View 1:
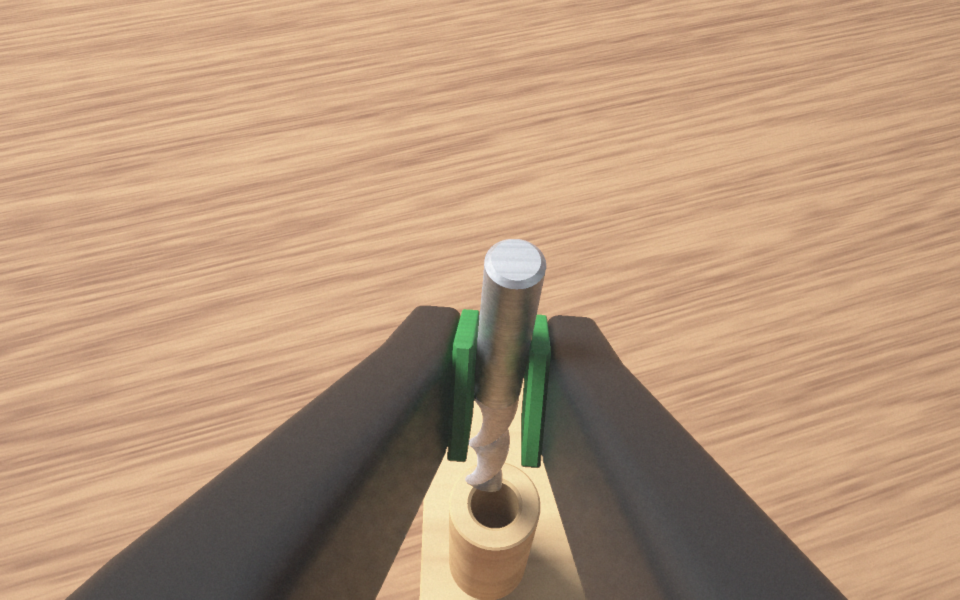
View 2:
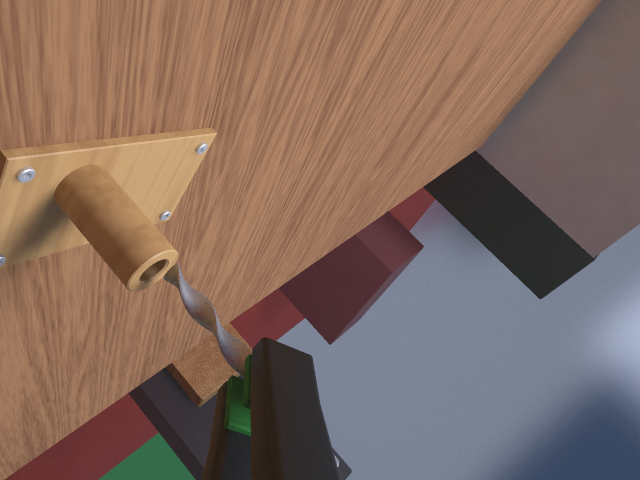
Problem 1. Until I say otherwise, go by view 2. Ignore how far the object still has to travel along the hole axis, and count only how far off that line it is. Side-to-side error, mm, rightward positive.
3.5 mm

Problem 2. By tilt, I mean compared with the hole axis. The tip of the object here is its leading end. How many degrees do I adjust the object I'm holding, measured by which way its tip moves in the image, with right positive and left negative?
-2°

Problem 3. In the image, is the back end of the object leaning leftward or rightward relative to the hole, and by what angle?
Leftward, 2°

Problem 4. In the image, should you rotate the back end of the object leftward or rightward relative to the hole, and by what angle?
Rightward, 2°
